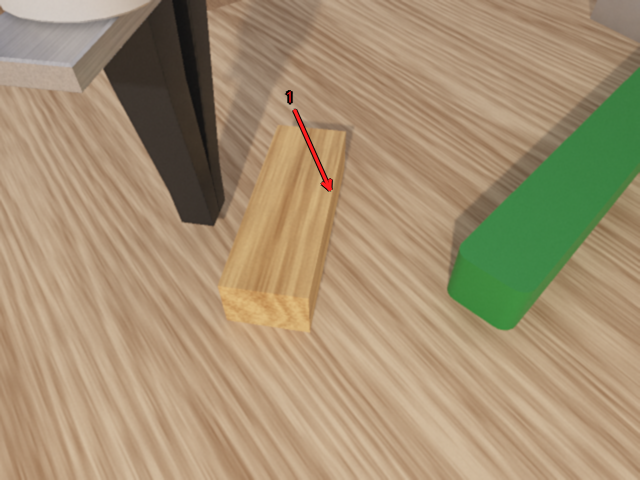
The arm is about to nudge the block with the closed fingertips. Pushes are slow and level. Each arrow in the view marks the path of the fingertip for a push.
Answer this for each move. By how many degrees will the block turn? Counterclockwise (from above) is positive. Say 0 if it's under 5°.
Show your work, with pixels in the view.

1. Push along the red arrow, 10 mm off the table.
Center of mass: (292, 216)
Path: (294, 110) to (329, 189)
Looking along the push, its line passes 18 mm left of the center of mass.
Pushing on the left turns it clockwise.
Answer: -11
